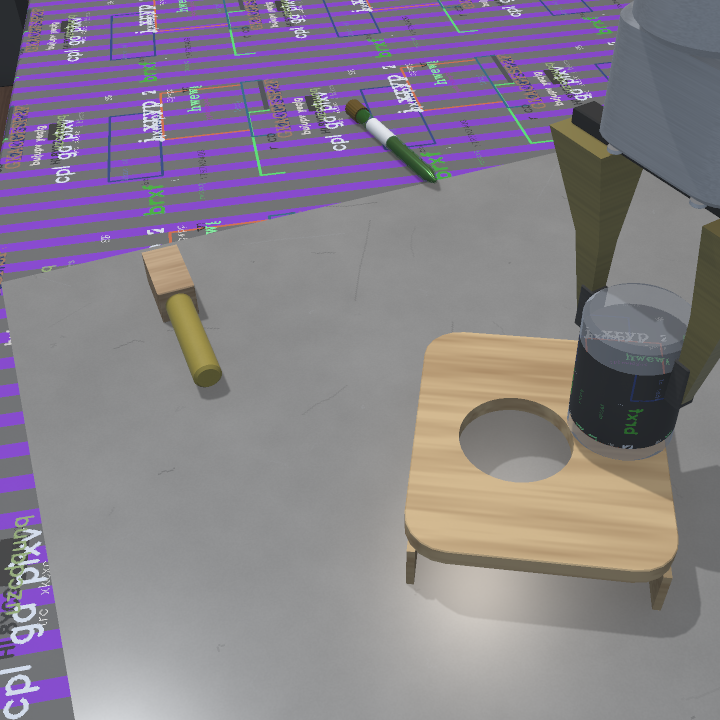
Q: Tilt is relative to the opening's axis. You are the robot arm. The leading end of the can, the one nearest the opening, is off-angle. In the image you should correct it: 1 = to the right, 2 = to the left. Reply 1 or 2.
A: 2
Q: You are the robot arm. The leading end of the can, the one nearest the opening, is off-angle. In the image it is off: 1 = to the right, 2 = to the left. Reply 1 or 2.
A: 1
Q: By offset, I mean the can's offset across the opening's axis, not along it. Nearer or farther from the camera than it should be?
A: farther
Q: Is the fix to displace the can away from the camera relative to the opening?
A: No
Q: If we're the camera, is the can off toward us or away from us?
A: away from us
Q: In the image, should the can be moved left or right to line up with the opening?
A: Left
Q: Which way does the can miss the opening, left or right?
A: right
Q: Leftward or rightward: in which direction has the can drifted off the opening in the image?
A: Rightward
